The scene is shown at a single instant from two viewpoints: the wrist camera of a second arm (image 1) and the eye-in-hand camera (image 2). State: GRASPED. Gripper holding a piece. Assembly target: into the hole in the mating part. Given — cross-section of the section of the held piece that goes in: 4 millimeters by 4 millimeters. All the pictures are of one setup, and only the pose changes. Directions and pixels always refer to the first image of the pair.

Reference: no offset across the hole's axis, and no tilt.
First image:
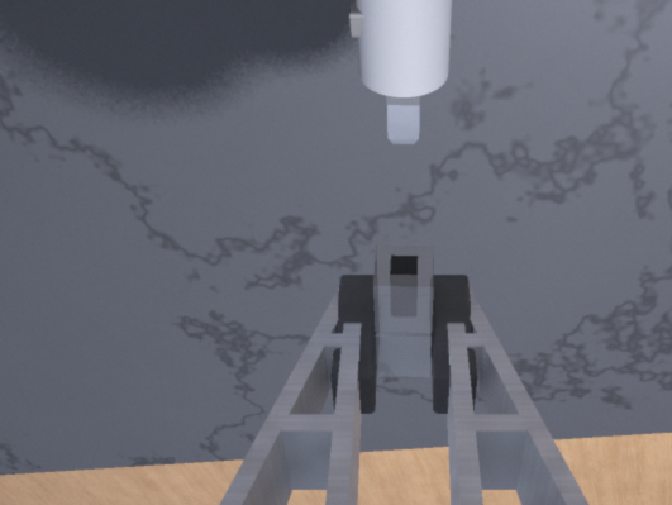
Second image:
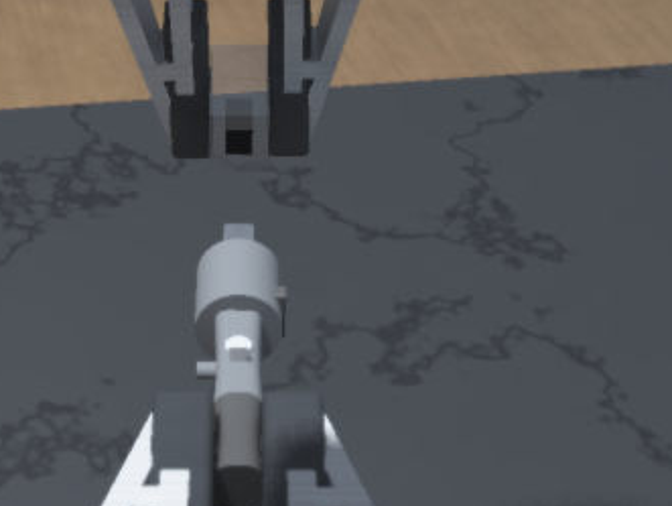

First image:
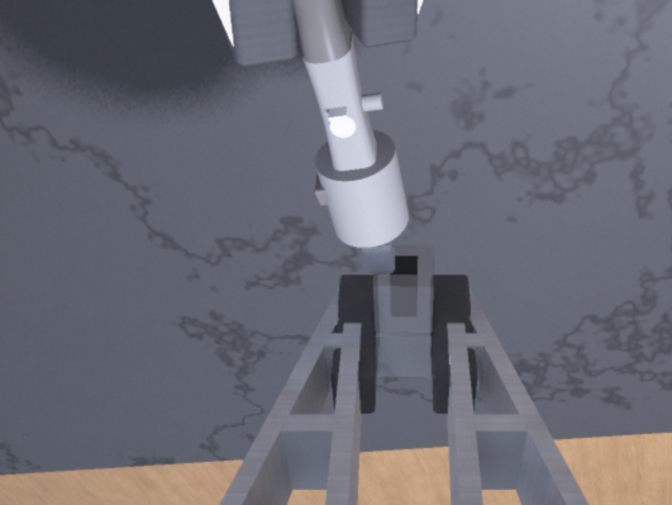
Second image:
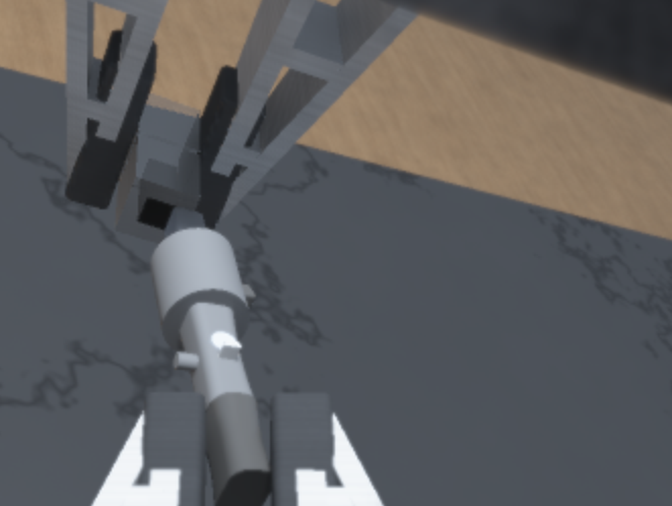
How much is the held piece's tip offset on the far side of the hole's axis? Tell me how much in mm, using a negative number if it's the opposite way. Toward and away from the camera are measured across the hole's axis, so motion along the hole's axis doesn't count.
-0.9

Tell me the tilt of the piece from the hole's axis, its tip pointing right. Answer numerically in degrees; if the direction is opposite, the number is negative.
+8.9

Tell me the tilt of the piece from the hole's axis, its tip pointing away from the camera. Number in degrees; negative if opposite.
-0.5

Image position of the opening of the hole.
[404, 265]

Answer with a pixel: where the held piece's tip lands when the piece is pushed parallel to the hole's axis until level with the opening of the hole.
[383, 269]
